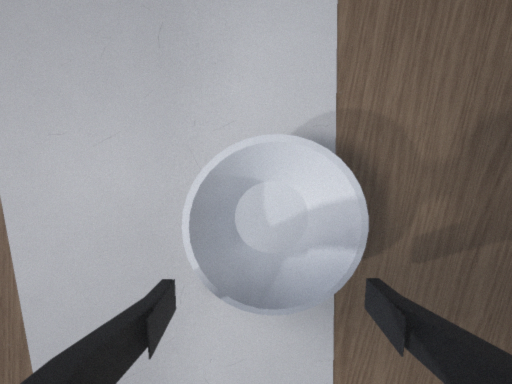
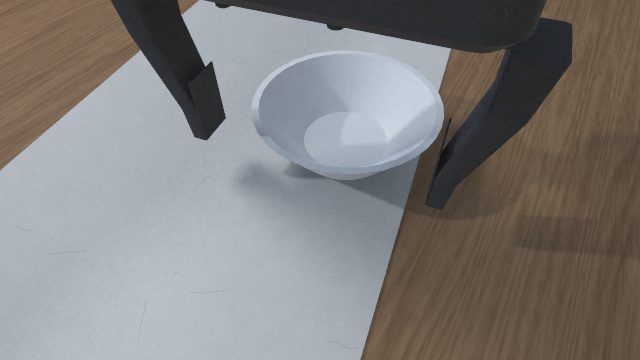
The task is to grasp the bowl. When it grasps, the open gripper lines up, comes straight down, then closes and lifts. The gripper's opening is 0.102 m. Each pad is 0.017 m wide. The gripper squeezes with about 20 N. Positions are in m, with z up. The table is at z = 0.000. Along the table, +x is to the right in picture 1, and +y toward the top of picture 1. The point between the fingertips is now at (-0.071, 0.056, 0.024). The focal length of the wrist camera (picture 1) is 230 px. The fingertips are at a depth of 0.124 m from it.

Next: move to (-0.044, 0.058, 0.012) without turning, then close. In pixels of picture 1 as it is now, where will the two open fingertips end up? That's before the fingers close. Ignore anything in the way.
(228, 278) and (400, 277)

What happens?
A finger hits the bowl on the way in.

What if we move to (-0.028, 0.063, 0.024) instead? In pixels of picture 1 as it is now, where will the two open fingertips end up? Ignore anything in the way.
(255, 281) and (444, 280)

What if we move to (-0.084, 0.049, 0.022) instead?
(153, 302) and (338, 301)
